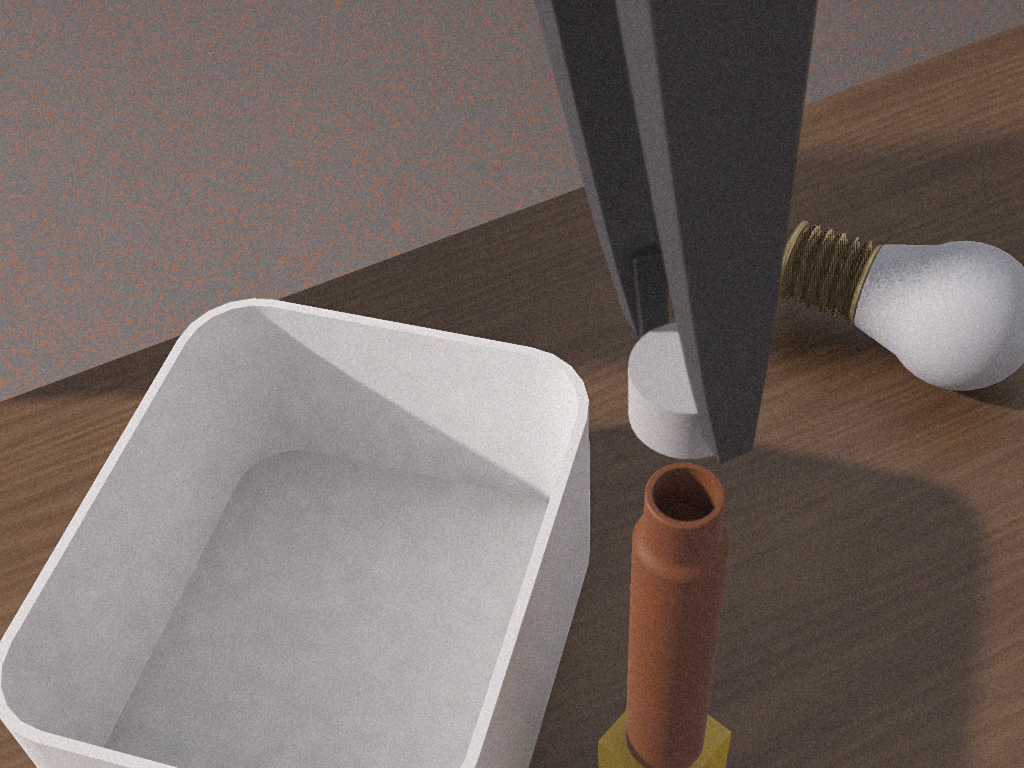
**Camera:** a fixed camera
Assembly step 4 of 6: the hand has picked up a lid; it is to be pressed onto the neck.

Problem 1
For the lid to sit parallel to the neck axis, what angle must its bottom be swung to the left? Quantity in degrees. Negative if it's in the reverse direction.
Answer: 1

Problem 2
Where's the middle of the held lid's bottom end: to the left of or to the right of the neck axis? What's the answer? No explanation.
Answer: left

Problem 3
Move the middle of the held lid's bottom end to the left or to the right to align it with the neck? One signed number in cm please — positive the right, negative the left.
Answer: 0.07

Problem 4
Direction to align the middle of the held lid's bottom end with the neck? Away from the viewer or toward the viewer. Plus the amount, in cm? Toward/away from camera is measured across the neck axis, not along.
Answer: away, 0.04 cm

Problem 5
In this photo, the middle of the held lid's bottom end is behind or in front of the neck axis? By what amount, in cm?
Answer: in front, 0.04 cm
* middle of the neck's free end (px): (685, 494)
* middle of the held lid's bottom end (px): (687, 413)
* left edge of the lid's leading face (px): (628, 409)
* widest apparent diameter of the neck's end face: 81 px
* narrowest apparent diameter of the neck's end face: 66 px
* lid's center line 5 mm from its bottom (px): (688, 392)
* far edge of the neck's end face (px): (687, 461)
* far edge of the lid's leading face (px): (691, 369)
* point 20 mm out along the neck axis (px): (691, 420)
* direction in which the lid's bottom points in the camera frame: [0.07, 0.65, 0.76]
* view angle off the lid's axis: 39°
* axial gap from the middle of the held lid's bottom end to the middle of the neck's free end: 2.22 cm
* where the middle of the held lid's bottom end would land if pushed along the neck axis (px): (680, 495)
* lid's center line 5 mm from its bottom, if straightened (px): (689, 392)
